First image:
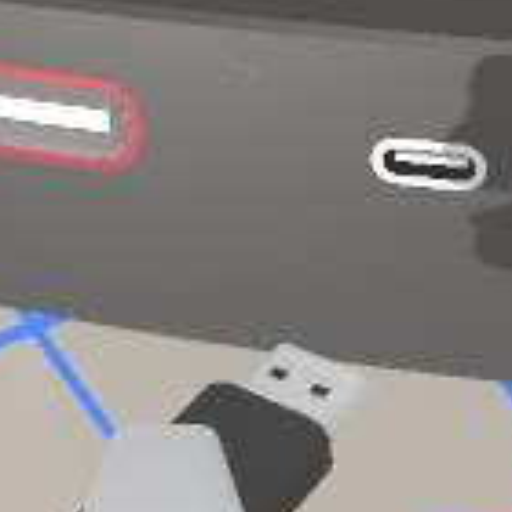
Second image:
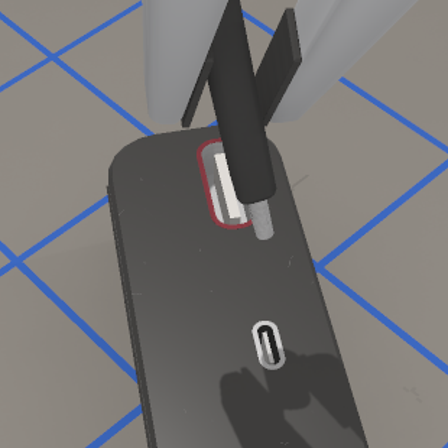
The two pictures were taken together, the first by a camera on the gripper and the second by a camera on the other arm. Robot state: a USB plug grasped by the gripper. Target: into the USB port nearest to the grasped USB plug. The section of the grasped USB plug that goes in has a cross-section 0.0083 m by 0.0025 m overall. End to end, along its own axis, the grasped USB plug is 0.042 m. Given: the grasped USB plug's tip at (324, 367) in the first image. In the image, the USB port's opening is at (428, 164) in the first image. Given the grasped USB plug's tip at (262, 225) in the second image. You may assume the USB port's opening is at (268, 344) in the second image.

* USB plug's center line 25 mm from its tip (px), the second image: (226, 59)
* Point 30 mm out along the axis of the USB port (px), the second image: (282, 234)
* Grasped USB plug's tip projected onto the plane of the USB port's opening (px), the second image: (252, 336)
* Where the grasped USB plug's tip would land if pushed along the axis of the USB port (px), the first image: (402, 185)

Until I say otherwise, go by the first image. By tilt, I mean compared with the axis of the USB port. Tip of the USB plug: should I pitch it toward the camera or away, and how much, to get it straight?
Away, 16°

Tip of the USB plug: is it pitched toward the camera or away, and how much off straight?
Toward, 16°

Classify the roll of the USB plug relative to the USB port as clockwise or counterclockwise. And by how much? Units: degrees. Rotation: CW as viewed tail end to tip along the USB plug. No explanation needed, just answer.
Clockwise, 1°

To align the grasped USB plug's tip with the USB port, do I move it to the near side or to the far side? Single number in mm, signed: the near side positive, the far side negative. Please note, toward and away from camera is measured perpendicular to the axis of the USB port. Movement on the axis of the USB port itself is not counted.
3.1

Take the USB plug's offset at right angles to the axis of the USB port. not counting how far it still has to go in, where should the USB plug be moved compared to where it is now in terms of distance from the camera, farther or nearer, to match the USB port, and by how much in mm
nearer, 3.1 mm

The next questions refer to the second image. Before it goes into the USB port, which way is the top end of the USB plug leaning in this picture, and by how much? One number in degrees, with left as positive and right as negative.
15°

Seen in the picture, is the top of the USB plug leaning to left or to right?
left

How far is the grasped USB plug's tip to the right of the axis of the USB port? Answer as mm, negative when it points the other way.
-3.1

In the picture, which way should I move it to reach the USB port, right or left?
right

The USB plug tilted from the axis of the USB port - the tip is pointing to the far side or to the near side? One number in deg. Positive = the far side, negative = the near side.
-16

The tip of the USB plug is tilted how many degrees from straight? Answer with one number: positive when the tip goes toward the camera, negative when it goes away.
+16°
